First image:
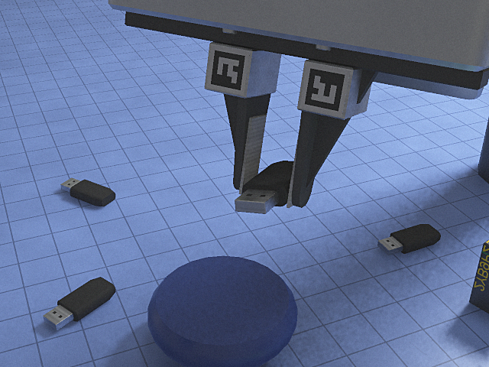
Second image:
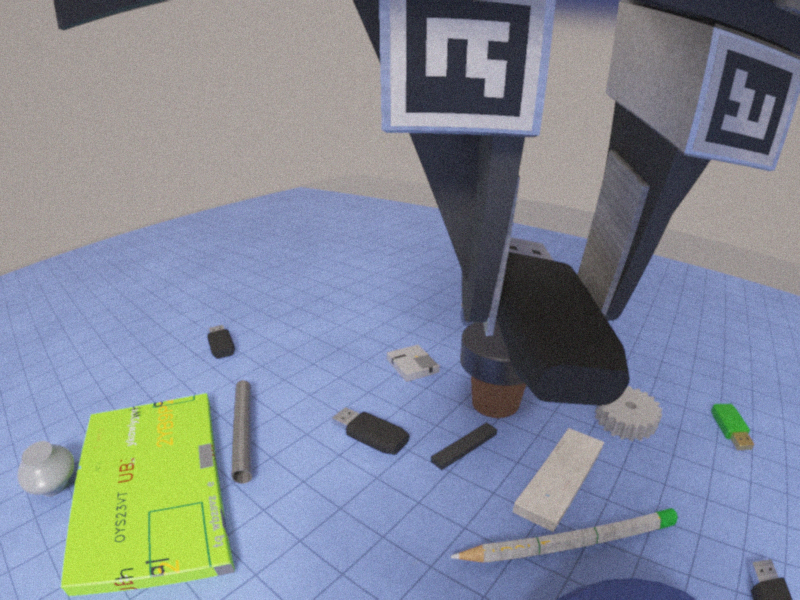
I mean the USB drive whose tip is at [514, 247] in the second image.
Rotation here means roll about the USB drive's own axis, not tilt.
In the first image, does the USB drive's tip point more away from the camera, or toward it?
toward
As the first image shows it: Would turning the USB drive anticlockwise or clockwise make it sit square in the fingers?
clockwise
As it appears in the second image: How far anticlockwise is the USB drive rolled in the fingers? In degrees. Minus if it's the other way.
-10.9
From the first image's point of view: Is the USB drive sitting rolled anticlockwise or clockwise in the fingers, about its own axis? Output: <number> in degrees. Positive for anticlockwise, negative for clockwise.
10.9
